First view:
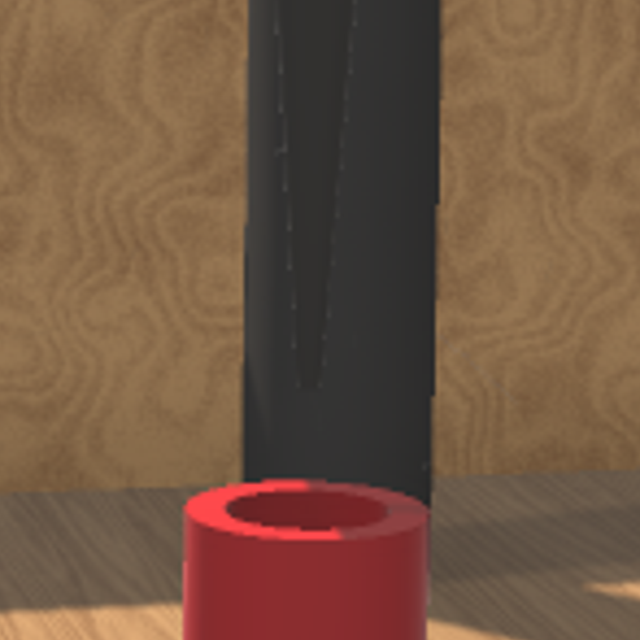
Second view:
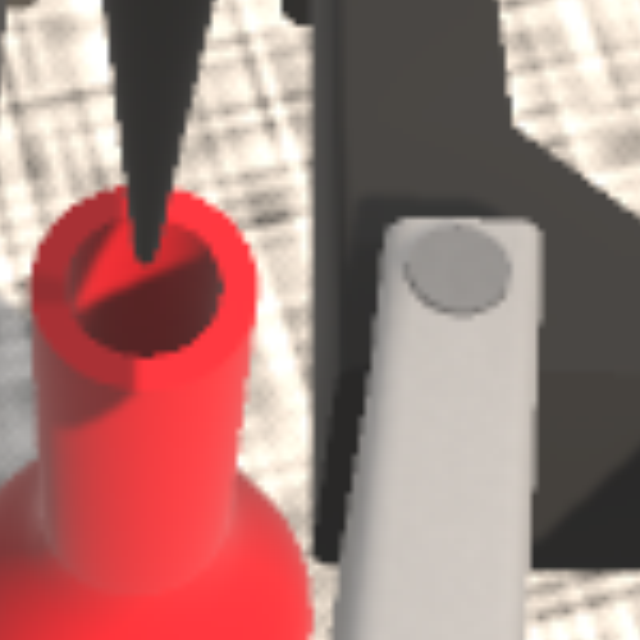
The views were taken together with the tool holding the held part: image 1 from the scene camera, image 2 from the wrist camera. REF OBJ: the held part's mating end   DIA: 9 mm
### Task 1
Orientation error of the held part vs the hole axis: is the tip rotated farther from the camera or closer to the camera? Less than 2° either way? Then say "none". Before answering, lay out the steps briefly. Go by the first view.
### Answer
If it were straight, the held part would be seen about 78° from end-on
It's seen about 78° from end-on
Its top leans 78 - 78 = 0°
Answer: none
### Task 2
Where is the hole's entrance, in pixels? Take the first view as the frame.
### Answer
(307, 509)
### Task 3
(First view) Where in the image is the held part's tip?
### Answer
(309, 387)
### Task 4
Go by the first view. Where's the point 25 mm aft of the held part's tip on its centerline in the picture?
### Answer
(314, 55)
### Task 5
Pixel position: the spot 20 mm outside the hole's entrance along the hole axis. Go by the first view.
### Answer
(312, 245)
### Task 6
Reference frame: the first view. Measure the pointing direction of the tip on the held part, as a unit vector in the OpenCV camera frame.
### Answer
[-0.01, 0.99, 0.12]
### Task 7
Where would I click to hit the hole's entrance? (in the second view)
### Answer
(144, 285)
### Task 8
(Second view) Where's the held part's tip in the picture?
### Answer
(145, 254)
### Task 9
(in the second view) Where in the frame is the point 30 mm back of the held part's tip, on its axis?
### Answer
(155, 65)
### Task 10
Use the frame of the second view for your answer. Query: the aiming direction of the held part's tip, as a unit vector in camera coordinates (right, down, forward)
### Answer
[-0.07, 0.62, 0.78]
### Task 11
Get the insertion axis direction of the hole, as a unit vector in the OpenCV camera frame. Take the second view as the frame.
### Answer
[-0.07, 0.62, 0.78]
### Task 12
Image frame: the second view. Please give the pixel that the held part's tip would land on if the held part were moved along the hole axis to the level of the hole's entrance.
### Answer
(143, 302)
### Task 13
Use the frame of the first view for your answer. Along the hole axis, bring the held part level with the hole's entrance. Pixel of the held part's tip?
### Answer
(306, 504)
